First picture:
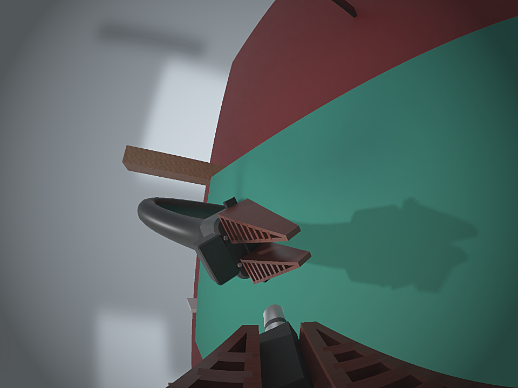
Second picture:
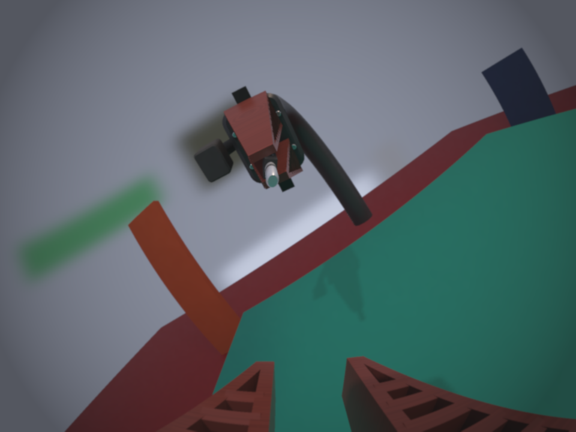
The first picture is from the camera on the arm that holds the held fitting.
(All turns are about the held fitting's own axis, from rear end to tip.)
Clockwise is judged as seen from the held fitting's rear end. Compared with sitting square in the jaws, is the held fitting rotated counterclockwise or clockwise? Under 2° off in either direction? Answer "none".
counterclockwise
